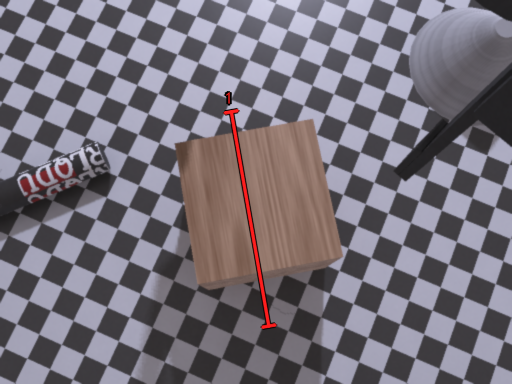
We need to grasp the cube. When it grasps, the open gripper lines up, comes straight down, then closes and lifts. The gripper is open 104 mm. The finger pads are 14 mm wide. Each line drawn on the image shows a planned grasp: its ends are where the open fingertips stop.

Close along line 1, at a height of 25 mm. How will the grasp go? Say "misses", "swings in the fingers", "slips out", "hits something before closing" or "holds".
holds

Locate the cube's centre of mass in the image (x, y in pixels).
(256, 211)
